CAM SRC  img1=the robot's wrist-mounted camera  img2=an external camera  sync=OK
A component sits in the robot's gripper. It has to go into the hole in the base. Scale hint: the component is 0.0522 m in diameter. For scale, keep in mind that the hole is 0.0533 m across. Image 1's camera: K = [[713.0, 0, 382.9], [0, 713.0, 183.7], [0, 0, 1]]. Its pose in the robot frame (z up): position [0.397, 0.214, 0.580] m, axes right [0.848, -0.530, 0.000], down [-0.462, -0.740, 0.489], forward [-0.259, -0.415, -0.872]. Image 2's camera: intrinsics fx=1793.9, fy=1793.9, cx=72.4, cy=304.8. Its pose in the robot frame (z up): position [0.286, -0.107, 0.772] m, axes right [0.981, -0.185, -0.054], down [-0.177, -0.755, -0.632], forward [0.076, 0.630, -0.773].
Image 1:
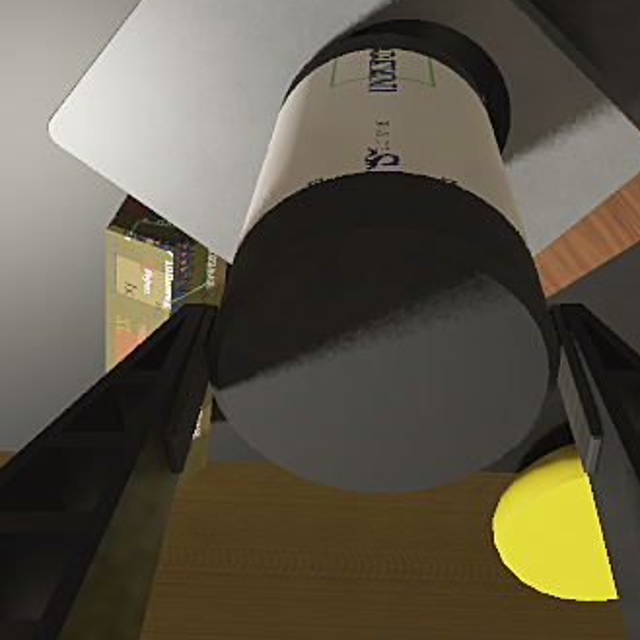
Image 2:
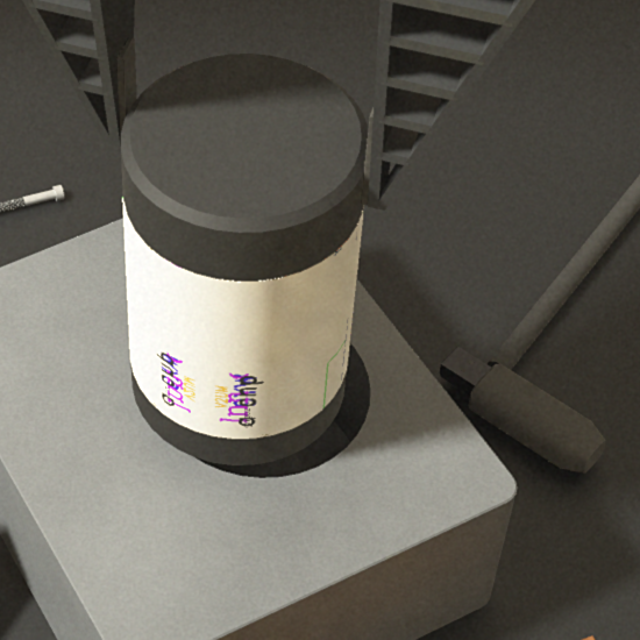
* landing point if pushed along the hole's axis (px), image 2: (237, 386)
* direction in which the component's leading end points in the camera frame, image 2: [0.05, 0.63, 0.77]
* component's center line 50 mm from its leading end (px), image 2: (241, 248)
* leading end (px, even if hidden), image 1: (383, 131)
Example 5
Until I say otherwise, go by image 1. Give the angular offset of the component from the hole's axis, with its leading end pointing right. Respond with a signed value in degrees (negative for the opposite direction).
0
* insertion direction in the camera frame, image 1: [0.00, -0.49, 0.87]
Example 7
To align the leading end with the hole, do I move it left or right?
right
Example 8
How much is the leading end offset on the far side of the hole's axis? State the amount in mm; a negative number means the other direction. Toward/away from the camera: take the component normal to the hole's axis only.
1.4
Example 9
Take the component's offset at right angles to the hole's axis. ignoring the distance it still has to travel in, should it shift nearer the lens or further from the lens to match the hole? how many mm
nearer the lens, 1.4 mm
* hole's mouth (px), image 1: (405, 122)
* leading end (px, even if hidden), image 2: (237, 382)
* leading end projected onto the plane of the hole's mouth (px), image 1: (383, 128)
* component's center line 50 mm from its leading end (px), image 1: (383, 242)
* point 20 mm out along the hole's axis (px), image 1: (408, 158)
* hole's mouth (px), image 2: (261, 387)
